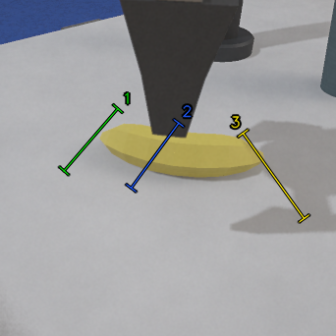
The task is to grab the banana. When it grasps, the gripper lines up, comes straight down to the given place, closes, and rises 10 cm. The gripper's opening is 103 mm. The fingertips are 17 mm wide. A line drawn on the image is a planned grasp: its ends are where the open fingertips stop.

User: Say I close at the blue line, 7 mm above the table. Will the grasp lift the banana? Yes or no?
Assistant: Yes
